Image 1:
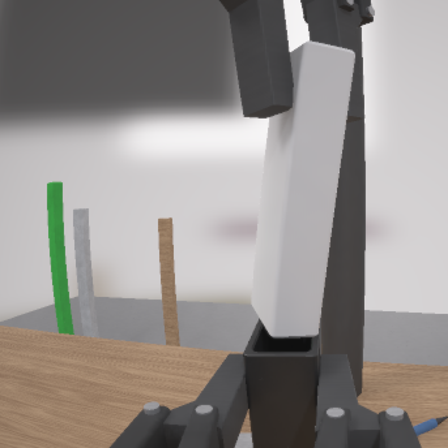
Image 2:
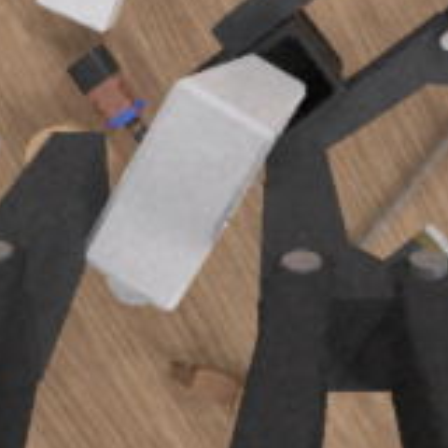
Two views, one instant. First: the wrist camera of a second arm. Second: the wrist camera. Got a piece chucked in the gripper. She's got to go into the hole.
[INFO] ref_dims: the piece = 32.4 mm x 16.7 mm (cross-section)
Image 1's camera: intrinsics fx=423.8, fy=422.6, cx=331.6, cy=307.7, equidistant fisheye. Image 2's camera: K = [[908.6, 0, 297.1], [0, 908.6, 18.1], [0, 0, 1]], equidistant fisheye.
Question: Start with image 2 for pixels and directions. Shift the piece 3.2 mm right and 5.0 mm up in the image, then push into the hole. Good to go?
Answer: No. Swing the piece's tail end 4° right and 6° down in the image, pivoting on its tip. Twist it 22° clockwise, as seen from its tail end. Then make that move, and slide it straight in.
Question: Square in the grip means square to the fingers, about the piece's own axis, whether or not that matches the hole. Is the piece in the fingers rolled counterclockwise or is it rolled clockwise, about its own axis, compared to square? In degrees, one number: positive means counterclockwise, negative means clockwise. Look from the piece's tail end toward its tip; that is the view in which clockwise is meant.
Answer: -30
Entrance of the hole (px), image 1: (286, 331)
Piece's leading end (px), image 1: (282, 320)
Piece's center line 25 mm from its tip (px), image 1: (288, 253)
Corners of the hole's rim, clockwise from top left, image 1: (267, 314), (314, 314), (310, 351), (251, 351)
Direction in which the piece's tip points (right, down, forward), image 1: [-0.13, 0.94, 0.33]
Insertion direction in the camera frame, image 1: [0.00, 0.95, 0.32]
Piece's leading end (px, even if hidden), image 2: (246, 125)
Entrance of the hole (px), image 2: (259, 104)
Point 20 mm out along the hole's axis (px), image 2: (257, 121)
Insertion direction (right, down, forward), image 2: [-0.02, -0.11, 0.99]
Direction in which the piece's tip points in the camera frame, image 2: [0.06, 0.00, 1.00]
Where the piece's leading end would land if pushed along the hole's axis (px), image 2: (246, 123)
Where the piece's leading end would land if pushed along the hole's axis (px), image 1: (282, 325)
